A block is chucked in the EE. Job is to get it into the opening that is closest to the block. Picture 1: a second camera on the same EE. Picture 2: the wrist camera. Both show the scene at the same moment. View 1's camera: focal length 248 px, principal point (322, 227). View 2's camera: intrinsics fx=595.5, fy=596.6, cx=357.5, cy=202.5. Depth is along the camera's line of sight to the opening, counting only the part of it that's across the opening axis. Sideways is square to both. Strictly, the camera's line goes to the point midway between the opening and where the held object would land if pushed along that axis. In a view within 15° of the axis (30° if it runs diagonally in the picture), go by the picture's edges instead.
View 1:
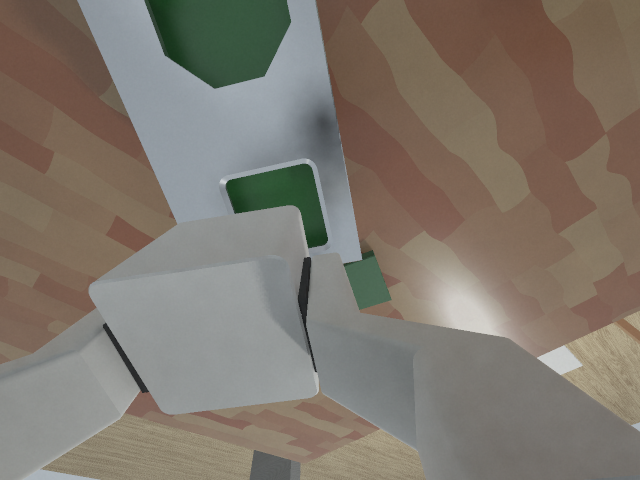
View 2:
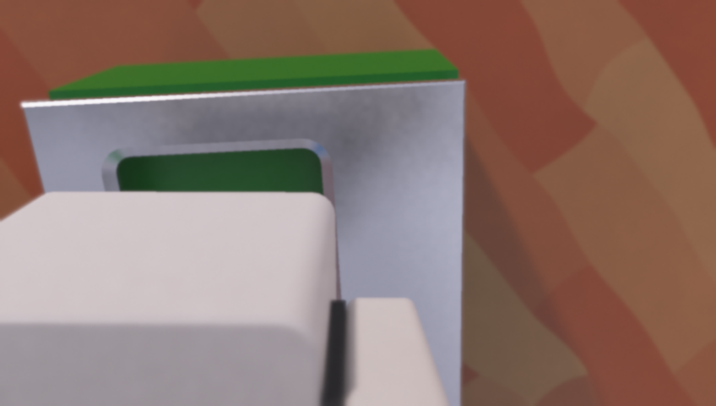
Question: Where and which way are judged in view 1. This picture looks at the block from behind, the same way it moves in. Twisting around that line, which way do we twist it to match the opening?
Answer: Counterclockwise.
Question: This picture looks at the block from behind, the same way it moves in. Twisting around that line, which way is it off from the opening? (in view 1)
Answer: Clockwise.
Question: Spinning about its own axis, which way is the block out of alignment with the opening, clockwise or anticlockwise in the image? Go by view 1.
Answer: It's out clockwise.
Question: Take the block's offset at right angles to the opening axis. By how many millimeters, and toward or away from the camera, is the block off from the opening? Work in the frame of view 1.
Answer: 6.4 mm away from the camera.
